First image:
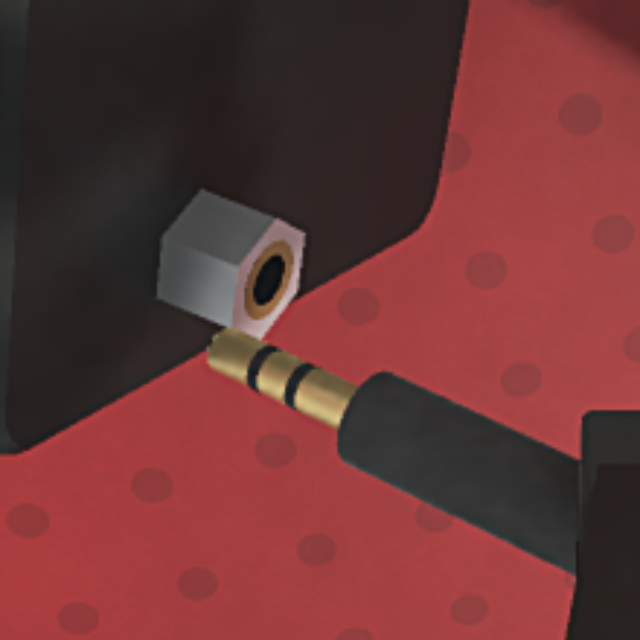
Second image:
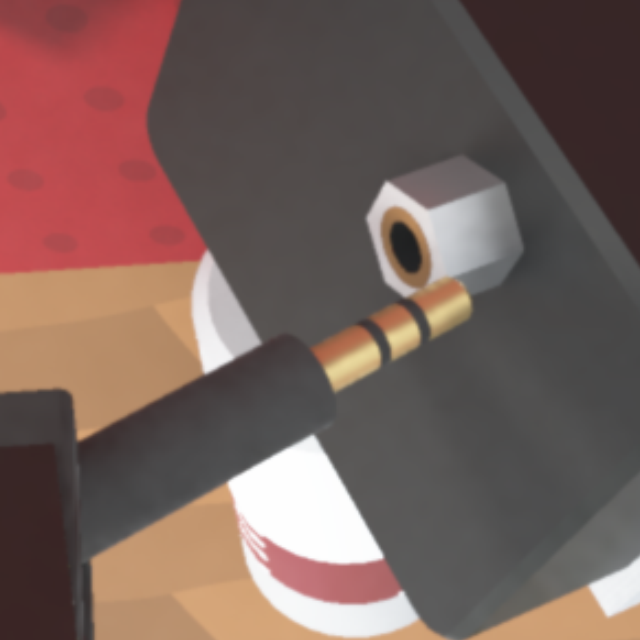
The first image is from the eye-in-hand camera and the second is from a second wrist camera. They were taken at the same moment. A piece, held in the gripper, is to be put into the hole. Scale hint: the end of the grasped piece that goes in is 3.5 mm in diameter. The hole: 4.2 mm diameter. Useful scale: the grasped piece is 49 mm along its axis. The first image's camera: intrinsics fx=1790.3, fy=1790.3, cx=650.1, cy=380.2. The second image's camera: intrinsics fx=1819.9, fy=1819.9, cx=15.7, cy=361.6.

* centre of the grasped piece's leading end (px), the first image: [219, 346]
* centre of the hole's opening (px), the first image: [268, 279]
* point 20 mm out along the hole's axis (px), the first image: [498, 372]
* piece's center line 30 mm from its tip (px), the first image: [556, 507]
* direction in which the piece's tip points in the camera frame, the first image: [-0.85, -0.37, 0.37]
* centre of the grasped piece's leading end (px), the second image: [460, 295]
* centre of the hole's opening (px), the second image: [405, 247]
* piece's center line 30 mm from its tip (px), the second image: [111, 484]
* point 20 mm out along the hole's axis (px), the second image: [170, 333]
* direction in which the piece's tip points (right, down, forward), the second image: [0.85, -0.43, 0.31]
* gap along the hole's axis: 0.3 mm
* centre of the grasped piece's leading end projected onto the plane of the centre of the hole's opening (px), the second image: [463, 294]
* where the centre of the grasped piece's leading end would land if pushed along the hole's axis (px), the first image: [215, 345]
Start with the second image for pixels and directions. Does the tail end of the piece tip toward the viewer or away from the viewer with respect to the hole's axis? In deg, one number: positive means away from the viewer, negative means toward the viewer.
-1
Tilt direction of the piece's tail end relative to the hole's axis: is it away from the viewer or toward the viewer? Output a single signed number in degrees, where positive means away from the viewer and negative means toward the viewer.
-1
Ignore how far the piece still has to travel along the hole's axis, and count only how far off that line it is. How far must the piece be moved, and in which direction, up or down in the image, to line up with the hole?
4.7 mm up
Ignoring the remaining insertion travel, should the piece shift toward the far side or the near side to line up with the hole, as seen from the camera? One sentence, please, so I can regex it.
It should shift toward the far side.
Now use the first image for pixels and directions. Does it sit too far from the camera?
No.
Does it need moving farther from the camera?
Yes.
